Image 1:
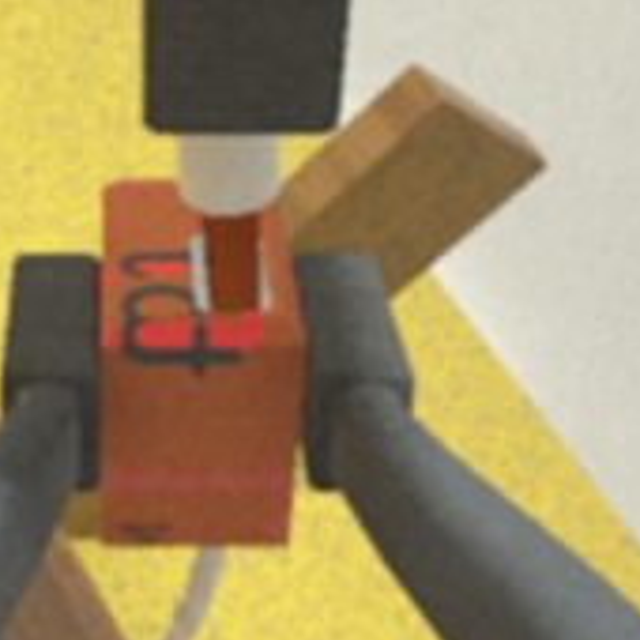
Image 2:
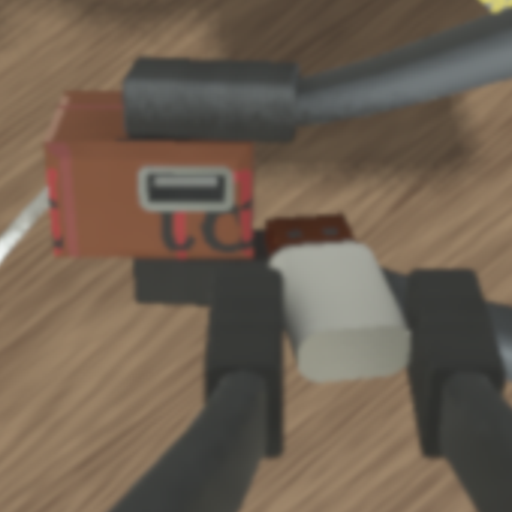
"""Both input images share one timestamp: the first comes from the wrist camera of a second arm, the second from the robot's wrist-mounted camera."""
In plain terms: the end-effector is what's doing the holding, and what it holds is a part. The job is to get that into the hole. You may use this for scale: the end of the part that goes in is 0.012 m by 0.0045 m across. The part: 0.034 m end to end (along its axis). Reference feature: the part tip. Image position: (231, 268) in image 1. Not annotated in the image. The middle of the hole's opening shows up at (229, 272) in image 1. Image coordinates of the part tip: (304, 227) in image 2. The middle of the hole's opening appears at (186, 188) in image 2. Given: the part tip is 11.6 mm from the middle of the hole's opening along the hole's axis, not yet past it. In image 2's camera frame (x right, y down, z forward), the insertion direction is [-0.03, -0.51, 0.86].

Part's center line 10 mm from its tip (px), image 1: (227, 178)
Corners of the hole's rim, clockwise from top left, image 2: (145, 173), (225, 174), (226, 203), (147, 203)
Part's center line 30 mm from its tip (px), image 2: (348, 336)
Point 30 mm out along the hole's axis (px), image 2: (173, 271)
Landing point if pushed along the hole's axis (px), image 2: (303, 198)
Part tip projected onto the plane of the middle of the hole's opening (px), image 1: (225, 377)
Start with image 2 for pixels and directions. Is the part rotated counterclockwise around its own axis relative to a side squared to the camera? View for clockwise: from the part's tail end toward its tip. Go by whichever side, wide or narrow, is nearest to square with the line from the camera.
No
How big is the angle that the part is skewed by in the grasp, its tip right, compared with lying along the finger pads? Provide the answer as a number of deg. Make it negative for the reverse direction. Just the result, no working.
-10
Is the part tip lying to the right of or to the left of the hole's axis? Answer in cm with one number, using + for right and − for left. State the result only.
1.8
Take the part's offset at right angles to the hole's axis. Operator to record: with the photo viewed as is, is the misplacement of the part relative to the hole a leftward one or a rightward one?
Rightward
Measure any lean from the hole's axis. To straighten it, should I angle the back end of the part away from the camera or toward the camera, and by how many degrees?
Toward the camera, 4 degrees
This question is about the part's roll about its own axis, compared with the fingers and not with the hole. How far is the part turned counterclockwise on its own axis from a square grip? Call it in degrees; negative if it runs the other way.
0
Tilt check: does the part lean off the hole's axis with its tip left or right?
Left
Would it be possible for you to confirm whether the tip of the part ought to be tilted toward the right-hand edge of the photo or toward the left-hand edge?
It ought to be tilted toward the right-hand edge.
